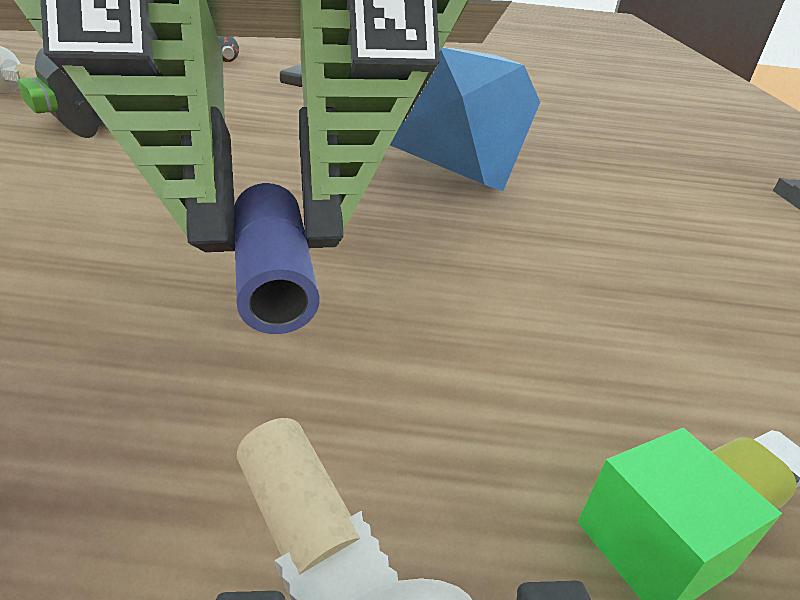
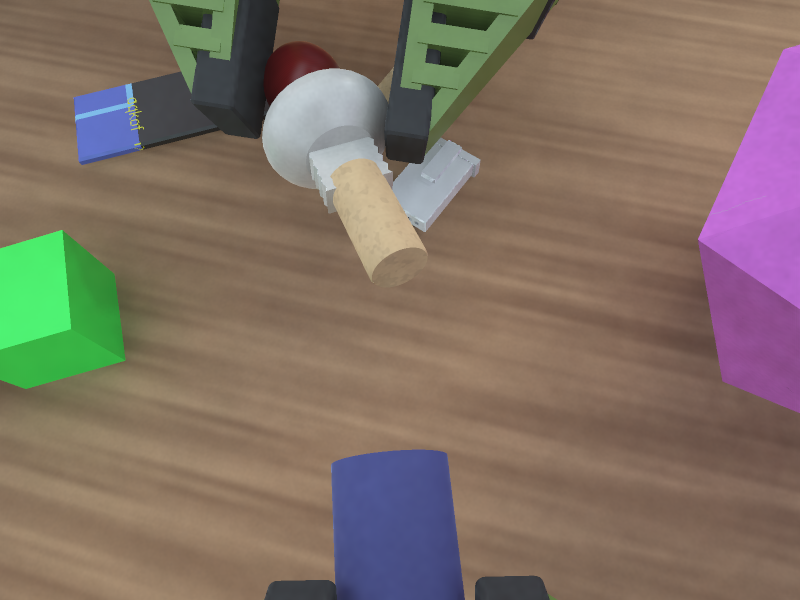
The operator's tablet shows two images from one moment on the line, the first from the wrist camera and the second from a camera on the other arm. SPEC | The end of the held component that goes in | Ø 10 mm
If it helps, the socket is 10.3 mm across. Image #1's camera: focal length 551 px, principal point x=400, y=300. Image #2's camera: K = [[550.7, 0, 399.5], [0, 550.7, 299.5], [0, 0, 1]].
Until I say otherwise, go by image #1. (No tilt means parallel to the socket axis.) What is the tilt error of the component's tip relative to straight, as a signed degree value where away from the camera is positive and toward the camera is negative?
-7°

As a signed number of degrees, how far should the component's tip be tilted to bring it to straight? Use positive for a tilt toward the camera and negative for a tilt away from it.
-7°

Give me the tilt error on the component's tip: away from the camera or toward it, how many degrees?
Toward the camera, 7°

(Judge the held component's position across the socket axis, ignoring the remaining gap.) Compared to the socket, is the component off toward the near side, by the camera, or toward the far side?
Toward the far side, 2.6 mm.

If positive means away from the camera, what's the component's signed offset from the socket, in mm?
+2.6 mm

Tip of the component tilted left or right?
Left

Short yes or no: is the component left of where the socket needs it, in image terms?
Yes

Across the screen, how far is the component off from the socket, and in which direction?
4.0 mm to the left
